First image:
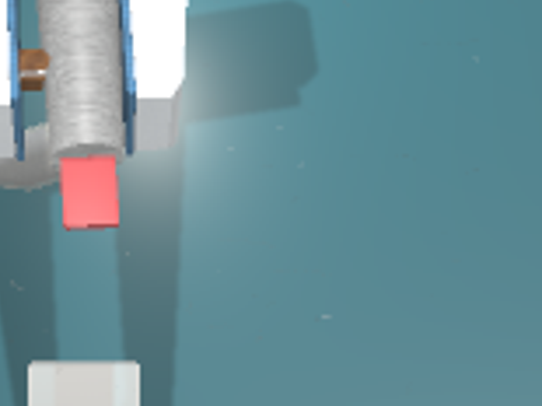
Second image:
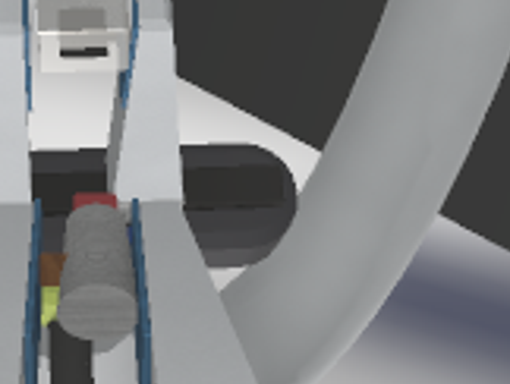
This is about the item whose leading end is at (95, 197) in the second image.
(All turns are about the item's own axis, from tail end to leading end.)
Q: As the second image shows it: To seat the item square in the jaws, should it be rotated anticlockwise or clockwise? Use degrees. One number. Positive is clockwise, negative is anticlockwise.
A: 0
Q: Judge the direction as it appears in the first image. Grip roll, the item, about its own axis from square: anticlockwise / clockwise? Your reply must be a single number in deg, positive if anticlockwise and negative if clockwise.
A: 0
